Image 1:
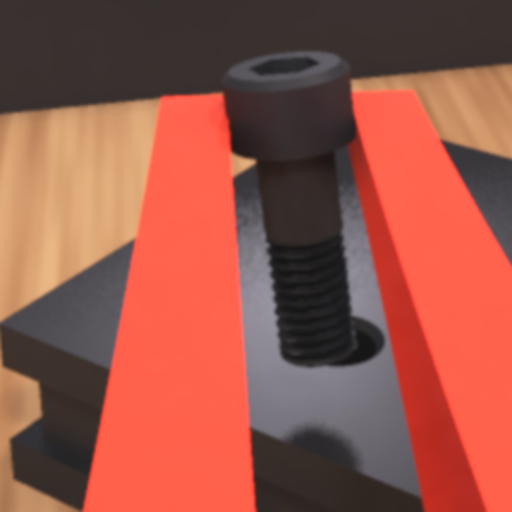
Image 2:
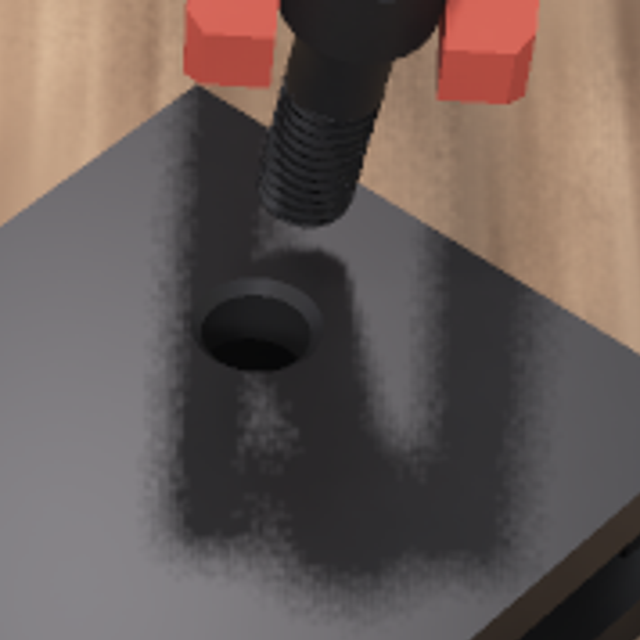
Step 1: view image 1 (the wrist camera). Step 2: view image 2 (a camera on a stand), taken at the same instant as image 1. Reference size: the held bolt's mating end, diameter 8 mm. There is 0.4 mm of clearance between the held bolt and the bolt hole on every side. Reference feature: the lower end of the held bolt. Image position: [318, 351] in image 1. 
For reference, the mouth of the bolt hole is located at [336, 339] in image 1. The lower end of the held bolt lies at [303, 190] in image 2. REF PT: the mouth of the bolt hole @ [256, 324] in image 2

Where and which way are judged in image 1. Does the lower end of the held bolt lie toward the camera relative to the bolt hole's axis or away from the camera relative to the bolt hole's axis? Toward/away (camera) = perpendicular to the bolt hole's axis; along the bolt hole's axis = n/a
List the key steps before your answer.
Image 1: bottom at [318, 351], bolt hole at [336, 339]
Image 2: bottom at [303, 190], bolt hole at [256, 324]
Let g be the gap along the axis, d the offset away from image 1's camera, and s the offset to the right in image 1
s ≈ -1.9 mm
In image 1 it looks -1.2 mm out along the axis: 0.84 g + 0.54 d = -1.2
In image 2 it looks 10.8 mm out along the axis: 0.72 g - 0.69 d + 0.05 s = 10.8
Solving: g = 5.2 mm, d = -10.3 mm
Final answer: toward
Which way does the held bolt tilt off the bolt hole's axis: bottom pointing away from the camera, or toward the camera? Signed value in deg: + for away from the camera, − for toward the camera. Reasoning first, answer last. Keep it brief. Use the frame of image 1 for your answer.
If it were straight, the held bolt would be seen about 57° from end-on
It's seen about 66° from end-on
Its rear end leans 66 - 57 = 9° away from the camera, so its bottom points toward the camera
Final answer: -9
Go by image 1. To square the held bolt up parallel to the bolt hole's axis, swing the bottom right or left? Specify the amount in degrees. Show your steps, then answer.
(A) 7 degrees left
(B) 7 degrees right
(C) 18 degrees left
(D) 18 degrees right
Bottom at [318, 351]
20 mm back along its center line: [295, 163]
If it were straight, that would be at [319, 173]
The difference has a component of 24.3 px left
At about 10.36 px/mm, that's 24.3 / 10.36 = 2.3 mm
Its rear end leans asin(2.3 / 20) = 7° that way, so its bottom points right
Final answer: A
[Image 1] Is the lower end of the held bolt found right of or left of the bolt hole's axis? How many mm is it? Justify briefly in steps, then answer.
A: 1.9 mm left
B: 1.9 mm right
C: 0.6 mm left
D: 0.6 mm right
Bottom at [318, 351], bolt hole at [336, 339]
Gap along the axis ≈ 5.1 mm
Pushed straight in, it lands at [318, 394]
Its miss has a component of 17.8 px left
Scale that way ≈ 9.44 px/mm
Offset = 17.8 / 9.44 = 1.9 mm
Final answer: A
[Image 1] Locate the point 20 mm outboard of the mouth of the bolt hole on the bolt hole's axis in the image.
[338, 174]
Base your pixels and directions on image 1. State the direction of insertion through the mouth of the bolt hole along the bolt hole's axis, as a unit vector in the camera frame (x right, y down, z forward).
[0.00, 0.90, 0.43]
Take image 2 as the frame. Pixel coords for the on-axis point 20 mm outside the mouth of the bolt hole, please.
[276, 128]
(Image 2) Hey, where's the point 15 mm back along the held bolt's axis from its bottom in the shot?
[339, 64]
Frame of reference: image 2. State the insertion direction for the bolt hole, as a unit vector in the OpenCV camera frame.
[0.02, 0.58, 0.81]
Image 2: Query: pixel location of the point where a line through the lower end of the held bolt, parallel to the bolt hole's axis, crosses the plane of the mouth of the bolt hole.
[298, 239]
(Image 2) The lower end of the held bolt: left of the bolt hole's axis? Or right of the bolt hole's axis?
right
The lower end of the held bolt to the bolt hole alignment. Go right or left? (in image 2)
left
